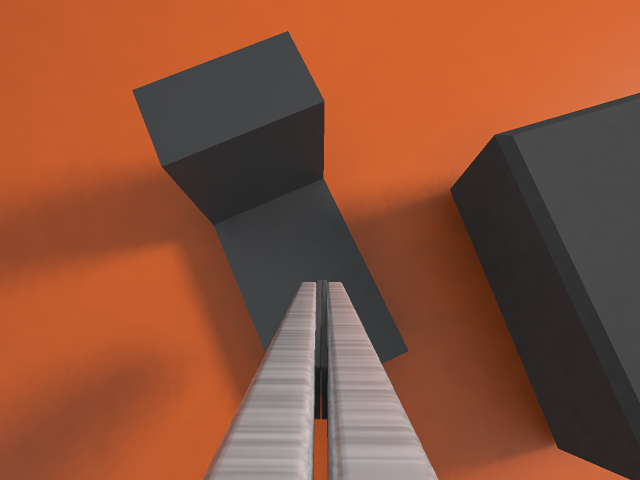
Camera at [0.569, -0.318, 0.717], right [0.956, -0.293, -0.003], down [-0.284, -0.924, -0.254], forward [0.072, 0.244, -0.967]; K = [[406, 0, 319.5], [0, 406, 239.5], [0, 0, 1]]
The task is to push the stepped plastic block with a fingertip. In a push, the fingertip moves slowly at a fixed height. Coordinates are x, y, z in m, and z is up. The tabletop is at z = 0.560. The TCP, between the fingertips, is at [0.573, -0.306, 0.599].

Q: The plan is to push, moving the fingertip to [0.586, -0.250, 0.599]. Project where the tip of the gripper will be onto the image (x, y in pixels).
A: [310, 124]

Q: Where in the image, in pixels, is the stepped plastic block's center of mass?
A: [269, 199]

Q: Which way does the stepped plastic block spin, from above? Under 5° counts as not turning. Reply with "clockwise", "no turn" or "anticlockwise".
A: anticlockwise
